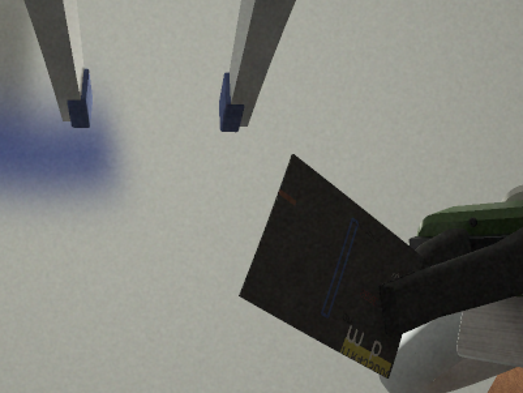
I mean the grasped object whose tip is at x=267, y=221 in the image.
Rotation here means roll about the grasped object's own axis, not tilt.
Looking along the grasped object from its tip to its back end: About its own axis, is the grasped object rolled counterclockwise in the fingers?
Yes
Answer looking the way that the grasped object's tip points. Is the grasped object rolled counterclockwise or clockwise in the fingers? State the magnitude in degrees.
Clockwise, 6 degrees
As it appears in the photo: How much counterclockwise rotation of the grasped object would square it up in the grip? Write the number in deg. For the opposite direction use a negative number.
-6
